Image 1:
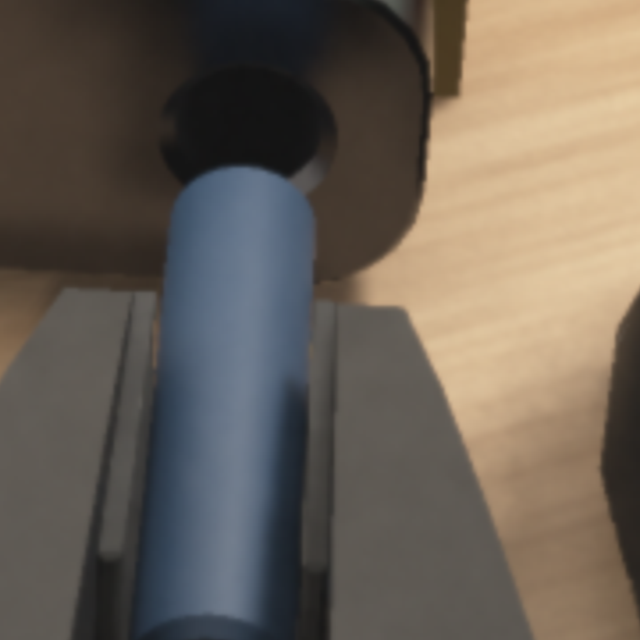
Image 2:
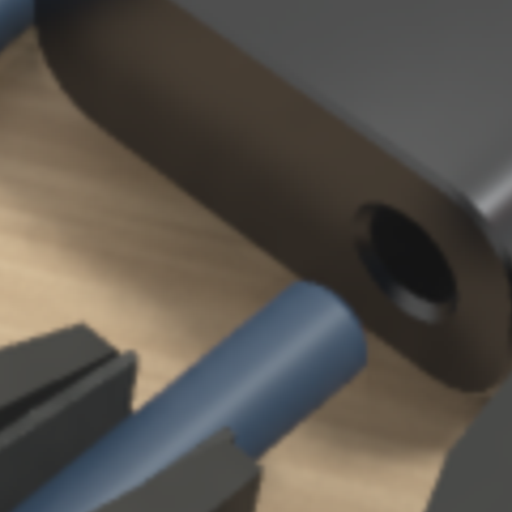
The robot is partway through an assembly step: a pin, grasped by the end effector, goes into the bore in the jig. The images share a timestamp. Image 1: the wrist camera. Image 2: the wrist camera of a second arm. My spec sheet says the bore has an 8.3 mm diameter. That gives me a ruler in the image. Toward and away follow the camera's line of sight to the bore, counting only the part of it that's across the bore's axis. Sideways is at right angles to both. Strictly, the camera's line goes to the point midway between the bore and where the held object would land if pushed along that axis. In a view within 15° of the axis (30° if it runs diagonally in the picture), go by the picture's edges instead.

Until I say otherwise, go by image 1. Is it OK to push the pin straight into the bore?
Yes. It's lined up and straight, so push it straight in.
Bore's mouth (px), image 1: (247, 137)
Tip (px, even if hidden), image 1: (243, 217)
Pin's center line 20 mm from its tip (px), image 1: (225, 459)
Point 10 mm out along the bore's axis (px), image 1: (239, 244)
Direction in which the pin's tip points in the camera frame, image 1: [0.05, -0.60, 0.80]
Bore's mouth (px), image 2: (404, 262)
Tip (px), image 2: (332, 322)
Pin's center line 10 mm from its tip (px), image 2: (233, 405)
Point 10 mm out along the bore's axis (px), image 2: (309, 341)
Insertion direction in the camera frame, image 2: [0.70, -0.47, 0.54]
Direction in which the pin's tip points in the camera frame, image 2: [0.70, -0.47, 0.54]
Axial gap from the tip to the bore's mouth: 7.6 mm
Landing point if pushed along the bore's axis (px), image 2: (405, 262)
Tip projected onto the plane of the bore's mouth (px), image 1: (249, 136)
